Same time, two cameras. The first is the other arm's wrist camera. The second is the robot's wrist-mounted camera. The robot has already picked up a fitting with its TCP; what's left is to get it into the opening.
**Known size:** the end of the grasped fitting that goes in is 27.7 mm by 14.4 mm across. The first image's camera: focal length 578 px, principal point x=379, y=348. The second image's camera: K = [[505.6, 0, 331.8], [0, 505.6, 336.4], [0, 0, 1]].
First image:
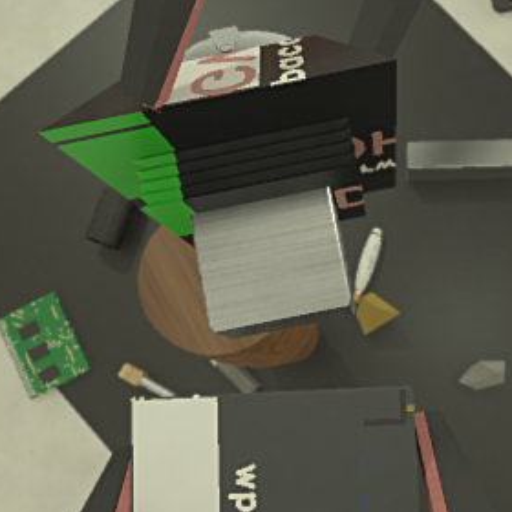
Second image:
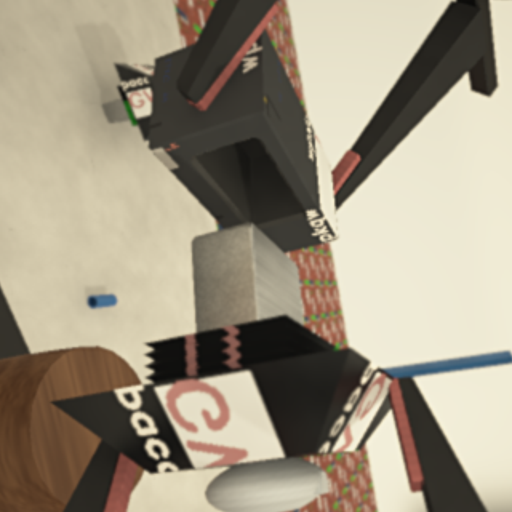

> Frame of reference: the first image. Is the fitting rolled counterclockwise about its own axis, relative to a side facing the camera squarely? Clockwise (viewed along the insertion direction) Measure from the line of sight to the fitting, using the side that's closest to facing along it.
No
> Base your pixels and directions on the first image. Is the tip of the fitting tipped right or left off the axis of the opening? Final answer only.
Right
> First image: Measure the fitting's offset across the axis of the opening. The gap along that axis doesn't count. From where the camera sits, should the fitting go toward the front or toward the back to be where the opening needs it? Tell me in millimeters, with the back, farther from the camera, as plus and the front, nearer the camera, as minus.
-4.2 mm
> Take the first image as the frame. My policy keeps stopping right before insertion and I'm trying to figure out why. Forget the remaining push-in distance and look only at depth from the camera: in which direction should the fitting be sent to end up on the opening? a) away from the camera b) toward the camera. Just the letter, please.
b
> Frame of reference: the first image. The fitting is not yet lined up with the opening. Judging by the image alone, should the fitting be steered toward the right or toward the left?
Toward the right
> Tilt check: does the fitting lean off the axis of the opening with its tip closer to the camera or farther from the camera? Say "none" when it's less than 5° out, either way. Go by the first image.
none
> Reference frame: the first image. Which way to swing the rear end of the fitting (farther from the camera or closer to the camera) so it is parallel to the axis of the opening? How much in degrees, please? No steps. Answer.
Closer, 1.9°
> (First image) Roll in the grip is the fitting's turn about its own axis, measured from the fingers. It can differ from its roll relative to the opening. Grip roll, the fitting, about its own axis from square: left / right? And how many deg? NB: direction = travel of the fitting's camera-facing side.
Right, 16.1°
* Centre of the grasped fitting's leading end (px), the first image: x=287, y=323
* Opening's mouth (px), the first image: x=306, y=390
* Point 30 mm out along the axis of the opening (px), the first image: x=301, y=238
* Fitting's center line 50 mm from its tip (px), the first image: x=244, y=90
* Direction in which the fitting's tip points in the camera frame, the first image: [0.19, 0.98, -0.08]
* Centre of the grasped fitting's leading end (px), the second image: x=249, y=251
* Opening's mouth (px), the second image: x=254, y=190
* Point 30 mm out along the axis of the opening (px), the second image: x=257, y=304
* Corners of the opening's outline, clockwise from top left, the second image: x=193, y=159, x=256, y=140, x=304, y=215, x=252, y=229
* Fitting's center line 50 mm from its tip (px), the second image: x=267, y=471
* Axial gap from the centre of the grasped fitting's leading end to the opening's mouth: 13.8 mm
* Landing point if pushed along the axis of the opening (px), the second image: x=248, y=203
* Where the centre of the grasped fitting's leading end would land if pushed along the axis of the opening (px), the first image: x=289, y=391
